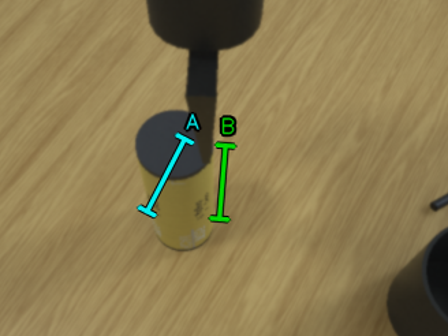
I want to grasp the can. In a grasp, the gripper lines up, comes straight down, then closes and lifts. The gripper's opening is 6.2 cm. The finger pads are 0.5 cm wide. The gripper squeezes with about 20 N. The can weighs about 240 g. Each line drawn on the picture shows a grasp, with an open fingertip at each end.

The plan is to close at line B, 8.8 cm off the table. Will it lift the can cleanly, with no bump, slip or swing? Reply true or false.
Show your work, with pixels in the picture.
Open fingertips: (219, 218) and (225, 145)
Way in: clear.
Between the pads: nothing. They close 0.4 cm to the side of it.
Answer: false
